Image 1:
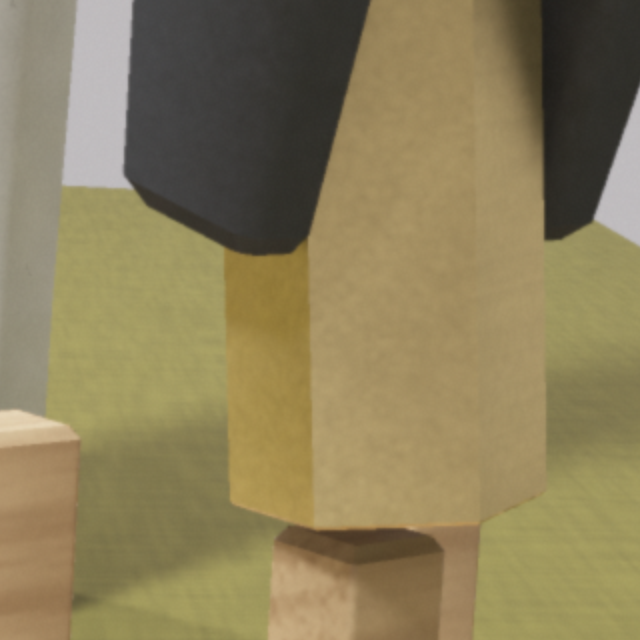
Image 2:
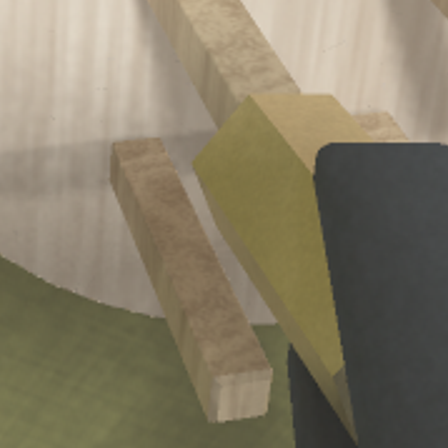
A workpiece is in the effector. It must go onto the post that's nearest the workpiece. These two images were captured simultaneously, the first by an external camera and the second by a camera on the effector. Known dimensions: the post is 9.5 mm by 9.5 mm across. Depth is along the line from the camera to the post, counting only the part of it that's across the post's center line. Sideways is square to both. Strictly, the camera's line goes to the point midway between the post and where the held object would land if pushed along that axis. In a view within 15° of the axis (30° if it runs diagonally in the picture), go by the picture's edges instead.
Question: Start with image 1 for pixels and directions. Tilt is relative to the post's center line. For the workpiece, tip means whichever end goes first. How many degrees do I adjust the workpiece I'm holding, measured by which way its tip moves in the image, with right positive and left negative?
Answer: -5°
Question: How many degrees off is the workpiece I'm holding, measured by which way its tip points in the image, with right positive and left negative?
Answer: 5°
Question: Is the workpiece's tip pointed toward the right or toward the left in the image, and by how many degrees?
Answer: Toward the right, 5°
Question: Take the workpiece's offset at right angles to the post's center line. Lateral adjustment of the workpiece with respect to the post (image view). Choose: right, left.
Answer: Left
